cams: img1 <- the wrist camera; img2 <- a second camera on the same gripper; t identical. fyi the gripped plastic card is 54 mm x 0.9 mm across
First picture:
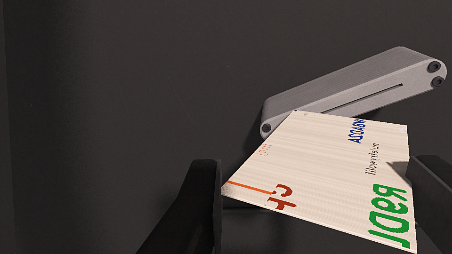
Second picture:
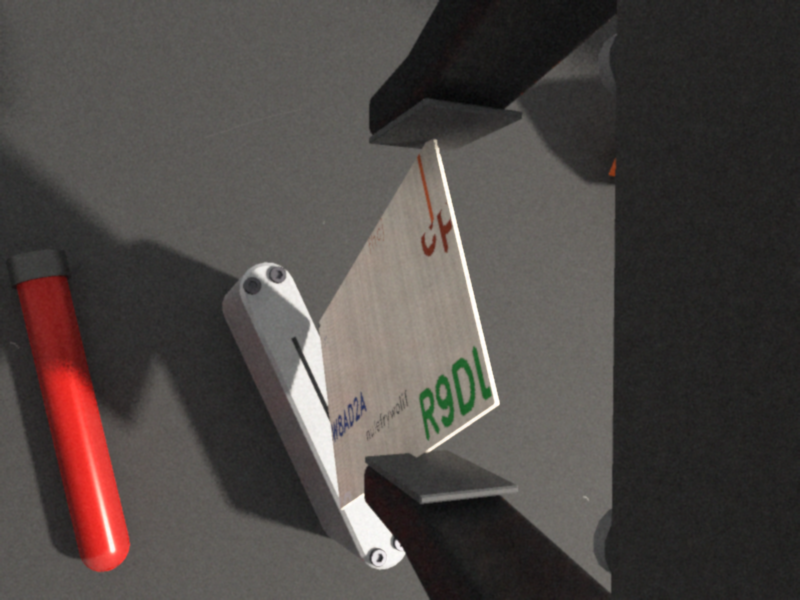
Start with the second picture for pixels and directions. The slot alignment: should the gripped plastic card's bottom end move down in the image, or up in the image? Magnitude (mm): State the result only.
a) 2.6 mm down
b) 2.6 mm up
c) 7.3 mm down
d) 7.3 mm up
a

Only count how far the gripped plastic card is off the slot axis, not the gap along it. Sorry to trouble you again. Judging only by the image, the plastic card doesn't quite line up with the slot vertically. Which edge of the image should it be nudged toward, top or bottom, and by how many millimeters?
Bottom, 2.6 mm

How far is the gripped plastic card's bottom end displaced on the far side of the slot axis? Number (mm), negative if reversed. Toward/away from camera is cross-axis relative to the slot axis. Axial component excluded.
-4.1

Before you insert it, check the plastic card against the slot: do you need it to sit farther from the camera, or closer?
Farther

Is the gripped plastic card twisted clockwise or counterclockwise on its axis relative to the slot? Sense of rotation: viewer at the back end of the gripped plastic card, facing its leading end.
clockwise

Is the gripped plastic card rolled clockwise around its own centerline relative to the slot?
yes
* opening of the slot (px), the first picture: (348, 103)
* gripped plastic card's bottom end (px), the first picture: (345, 117)
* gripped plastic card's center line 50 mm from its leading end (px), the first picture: (327, 160)
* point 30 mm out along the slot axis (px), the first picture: (363, 125)
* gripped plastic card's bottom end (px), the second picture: (329, 410)
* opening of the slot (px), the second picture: (331, 420)
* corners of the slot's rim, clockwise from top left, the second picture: (292, 340), (296, 338), (370, 498), (366, 501)
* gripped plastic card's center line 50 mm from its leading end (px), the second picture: (390, 338)
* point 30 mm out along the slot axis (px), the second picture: (364, 424)
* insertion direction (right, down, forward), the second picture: [-0.37, 0.14, 0.92]
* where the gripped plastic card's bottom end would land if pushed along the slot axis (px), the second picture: (319, 409)
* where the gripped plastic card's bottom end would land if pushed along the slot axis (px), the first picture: (341, 110)
